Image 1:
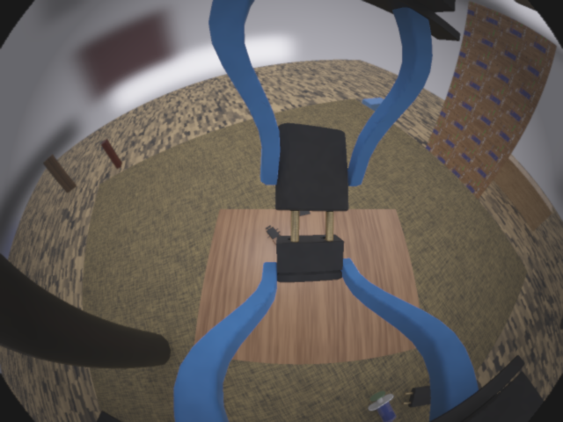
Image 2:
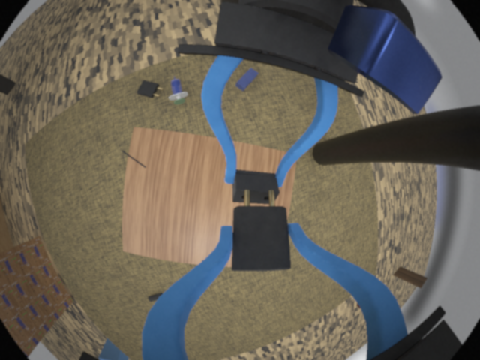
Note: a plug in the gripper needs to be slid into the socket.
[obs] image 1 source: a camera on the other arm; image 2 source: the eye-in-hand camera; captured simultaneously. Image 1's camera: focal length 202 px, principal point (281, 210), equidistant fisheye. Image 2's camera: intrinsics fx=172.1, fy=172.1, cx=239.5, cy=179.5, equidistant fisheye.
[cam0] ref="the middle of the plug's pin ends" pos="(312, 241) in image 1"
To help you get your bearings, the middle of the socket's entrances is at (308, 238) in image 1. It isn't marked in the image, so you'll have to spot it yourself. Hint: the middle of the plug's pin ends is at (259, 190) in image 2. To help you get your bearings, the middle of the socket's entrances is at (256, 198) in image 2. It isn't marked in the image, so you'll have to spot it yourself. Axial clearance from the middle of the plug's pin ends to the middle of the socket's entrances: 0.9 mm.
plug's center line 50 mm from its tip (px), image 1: (312, 148)
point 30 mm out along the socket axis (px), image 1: (308, 185)
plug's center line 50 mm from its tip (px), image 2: (261, 255)
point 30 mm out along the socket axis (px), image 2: (259, 230)
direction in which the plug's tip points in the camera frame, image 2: [0.02, -0.84, 0.55]
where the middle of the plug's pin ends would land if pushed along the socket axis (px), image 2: (259, 190)
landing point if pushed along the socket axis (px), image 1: (312, 243)
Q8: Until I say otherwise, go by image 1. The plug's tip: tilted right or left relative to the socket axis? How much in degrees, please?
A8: left, 1°
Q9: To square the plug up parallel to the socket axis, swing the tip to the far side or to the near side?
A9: far side
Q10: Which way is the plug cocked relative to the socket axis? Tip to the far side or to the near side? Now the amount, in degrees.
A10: near side, 8°
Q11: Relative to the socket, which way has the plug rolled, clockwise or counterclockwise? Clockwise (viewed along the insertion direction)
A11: counterclockwise
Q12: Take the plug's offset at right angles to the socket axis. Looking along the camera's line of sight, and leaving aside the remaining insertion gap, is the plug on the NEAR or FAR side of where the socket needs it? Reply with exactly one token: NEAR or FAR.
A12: NEAR
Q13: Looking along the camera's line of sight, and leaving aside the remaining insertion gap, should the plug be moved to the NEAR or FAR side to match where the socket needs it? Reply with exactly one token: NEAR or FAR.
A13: FAR
